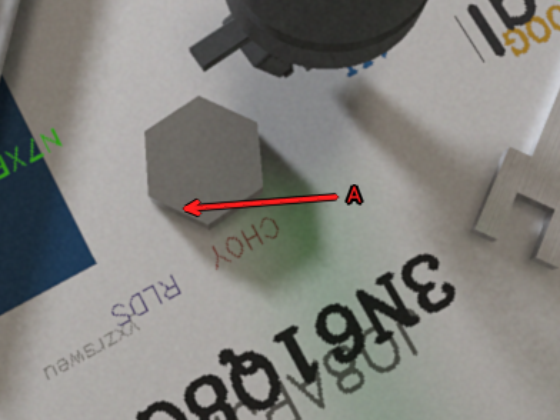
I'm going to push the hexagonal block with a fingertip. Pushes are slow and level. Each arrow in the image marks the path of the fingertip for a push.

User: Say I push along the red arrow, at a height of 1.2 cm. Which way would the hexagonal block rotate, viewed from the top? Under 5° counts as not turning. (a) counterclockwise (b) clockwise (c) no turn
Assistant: b
